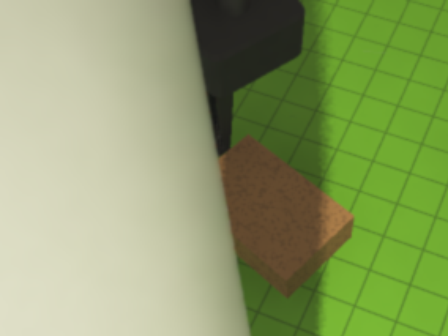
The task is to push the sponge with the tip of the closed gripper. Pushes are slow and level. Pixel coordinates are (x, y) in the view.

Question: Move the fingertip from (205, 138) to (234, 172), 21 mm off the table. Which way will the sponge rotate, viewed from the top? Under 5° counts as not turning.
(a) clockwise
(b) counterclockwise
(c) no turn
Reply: c
